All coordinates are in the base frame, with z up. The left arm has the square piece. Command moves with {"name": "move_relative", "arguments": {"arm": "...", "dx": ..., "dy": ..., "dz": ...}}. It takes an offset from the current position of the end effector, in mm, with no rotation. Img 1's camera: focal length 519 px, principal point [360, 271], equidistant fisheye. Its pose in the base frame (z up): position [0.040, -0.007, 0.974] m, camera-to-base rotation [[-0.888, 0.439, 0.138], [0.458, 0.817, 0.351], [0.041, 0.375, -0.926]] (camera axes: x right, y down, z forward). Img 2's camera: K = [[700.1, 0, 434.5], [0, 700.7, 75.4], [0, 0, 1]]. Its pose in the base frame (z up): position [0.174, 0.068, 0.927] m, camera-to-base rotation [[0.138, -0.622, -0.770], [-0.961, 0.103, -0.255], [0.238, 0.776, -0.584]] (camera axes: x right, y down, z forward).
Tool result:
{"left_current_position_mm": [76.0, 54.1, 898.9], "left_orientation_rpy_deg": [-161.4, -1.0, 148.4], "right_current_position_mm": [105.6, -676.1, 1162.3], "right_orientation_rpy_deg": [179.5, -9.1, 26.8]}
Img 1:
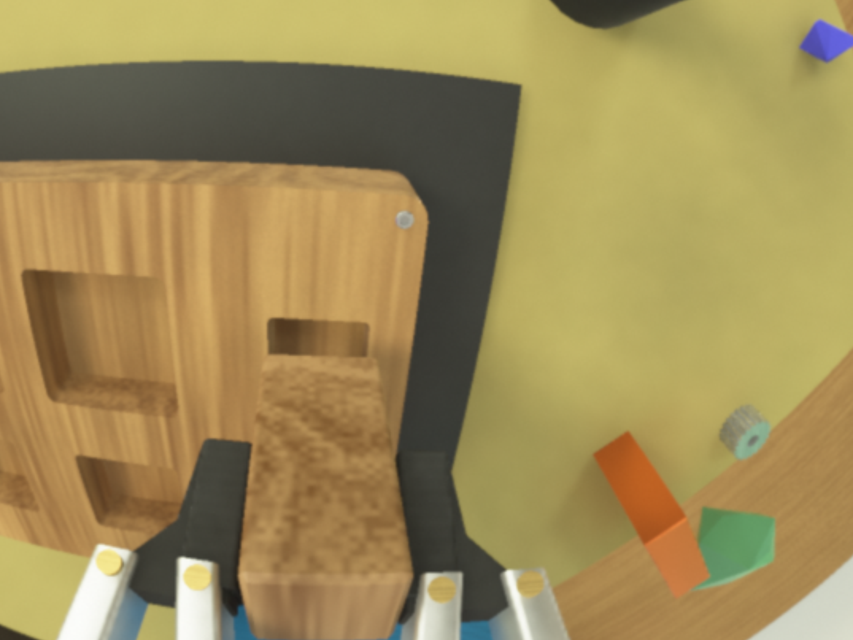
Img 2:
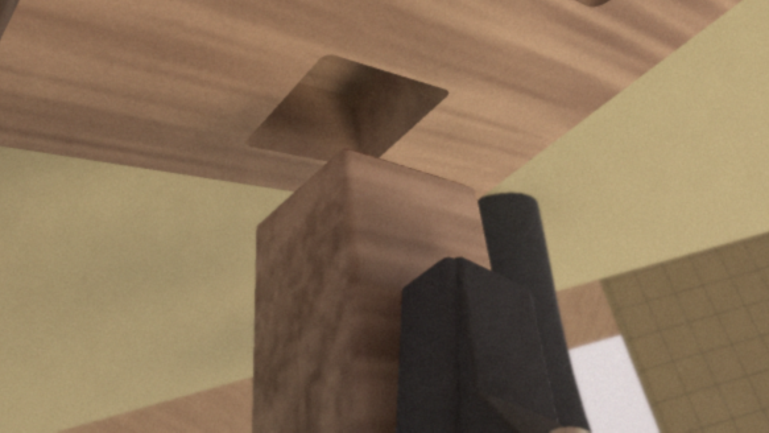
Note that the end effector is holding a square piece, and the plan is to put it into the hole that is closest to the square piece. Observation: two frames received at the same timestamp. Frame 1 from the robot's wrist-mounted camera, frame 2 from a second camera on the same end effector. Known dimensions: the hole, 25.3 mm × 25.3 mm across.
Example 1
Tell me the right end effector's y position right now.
-676.1
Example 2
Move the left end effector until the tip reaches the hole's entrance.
{"name": "move_relative", "arguments": {"arm": "left", "dx": 1.3, "dy": 0.1, "dz": -15.2}}
